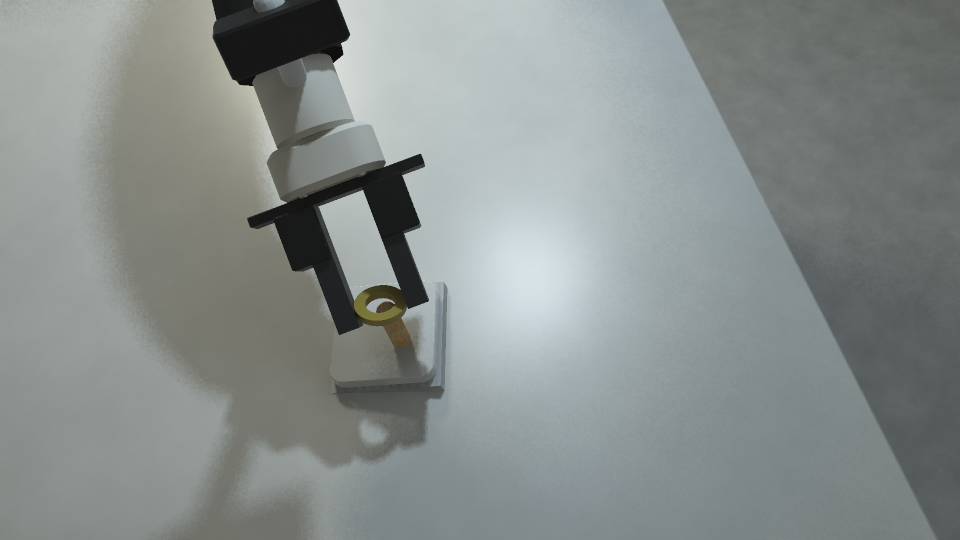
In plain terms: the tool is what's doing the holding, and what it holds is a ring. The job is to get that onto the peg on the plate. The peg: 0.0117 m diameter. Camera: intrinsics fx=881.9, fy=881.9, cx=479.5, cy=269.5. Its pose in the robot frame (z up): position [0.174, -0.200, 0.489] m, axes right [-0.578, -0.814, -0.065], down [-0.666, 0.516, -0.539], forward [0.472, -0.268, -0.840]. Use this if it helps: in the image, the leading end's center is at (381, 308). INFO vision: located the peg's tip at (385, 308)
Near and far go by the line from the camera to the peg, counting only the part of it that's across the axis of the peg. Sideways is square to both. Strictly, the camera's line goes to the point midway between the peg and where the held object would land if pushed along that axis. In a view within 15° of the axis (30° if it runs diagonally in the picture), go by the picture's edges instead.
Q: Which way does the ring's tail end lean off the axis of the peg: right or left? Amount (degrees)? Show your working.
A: Leading end at (381, 308)
10 mm back along its center line: (379, 295)
If it were straight, that would be at (376, 299)
The difference has a component of 4.2 px right
At about 1.8 px/mm, that's 4.2 / 1.8 = 2.3 mm
Its tail end leans asin(2.3 / 10) = 13° that way, so its leading end points left
Answer: 13 deg right
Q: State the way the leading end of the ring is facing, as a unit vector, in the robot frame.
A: [-0.22, 0.18, -0.96]
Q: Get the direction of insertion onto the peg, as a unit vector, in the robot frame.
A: [-0.06, -0.08, -0.99]
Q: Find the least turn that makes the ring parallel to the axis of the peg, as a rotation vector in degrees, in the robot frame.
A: [-15, -10, 2]
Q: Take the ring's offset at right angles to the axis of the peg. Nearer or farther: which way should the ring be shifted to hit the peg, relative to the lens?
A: Farther
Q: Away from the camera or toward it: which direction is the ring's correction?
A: Away from the camera.
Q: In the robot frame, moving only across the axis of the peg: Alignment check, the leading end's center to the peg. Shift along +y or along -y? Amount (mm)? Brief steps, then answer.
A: Move right ≈ 2.1 mm, along [-0.15, -0.98, 0.09]
Move farther from the camera ≈ 2.9 mm, along [0.99, -0.15, -0.05]
y: 2.1 × -0.98 + 2.9 × -0.15 = -2.5 mm
Answer: 2.5 mm -y
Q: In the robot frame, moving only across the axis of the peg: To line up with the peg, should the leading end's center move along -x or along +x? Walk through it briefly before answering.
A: Move right ≈ 2.1 mm, along [-0.15, -0.98, 0.09]
Move farther from the camera ≈ 2.9 mm, along [0.99, -0.15, -0.05]
x: 2.1 × -0.15 + 2.9 × 0.99 = 2.6 mm
Answer: +x
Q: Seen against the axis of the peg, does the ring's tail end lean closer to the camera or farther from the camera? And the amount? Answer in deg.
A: 12 deg farther
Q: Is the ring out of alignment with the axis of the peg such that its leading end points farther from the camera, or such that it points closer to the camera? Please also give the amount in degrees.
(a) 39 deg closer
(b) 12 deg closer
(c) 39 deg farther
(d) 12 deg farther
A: b
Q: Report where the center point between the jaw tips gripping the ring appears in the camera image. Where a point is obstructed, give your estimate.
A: (385, 317)
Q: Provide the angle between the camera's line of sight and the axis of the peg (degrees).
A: 34
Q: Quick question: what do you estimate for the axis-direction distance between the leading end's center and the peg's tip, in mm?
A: 6.2
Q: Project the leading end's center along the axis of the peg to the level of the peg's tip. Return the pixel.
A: (383, 313)
